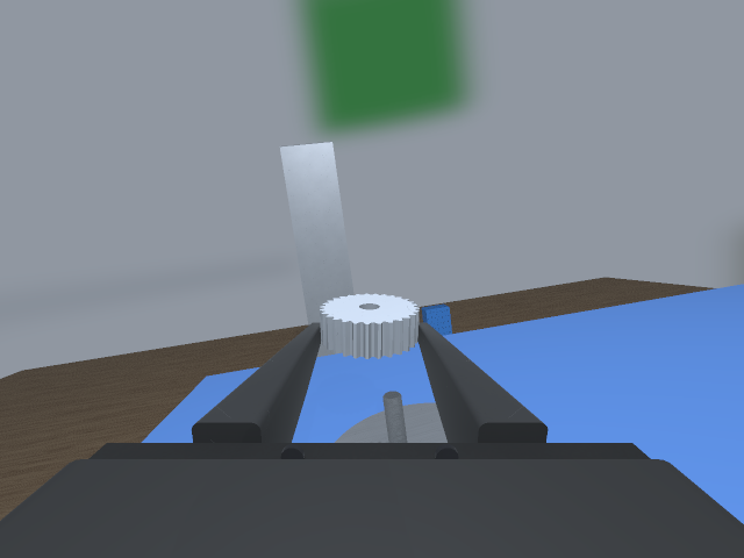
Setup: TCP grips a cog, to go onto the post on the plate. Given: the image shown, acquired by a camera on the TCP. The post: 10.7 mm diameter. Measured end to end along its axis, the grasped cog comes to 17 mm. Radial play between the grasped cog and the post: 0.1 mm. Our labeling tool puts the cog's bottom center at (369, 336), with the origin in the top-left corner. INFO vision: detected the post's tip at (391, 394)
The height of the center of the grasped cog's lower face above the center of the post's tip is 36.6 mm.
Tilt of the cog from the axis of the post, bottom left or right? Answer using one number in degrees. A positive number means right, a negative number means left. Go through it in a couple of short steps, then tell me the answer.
Bottom at (369, 336)
10 mm back along its center line: (369, 319)
If it were straight, that would be at (367, 318)
The difference has a component of 2.4 px right
At about 1.86 px/mm, that's 2.4 / 1.86 = 1.3 mm
Its top leans asin(1.3 / 10) = 7° that way, so its bottom points left
So: -7

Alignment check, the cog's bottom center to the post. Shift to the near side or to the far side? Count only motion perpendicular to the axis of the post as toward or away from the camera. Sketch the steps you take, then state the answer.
Bottom at (369, 336), post at (391, 394)
Gap along the axis ≈ 36.6 mm
Pushed straight on, it lands at (378, 399)
Its miss has a component of 3.3 px to the near side
Scale that way ≈ 0.88 px/mm
Offset = 3.3 / 0.88 = 3.8 mm
So: Far side

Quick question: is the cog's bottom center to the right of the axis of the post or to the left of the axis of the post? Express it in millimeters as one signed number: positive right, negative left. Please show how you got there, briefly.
Bottom at (369, 336), post at (391, 394)
Gap along the axis ≈ 36.6 mm
Pushed straight on, it lands at (378, 399)
Its miss has a component of 14.1 px left
Scale that way ≈ 1.77 px/mm
Offset = 14.1 / 1.77 = 8.0 mm
So: -8.0

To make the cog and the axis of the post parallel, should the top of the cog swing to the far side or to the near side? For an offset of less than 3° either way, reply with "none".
Far side
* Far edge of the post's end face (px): (391, 391)
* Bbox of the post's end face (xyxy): [384, 391, 399, 398]
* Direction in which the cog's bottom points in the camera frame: [0.00, 0.98, 0.22]
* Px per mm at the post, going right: 1.8
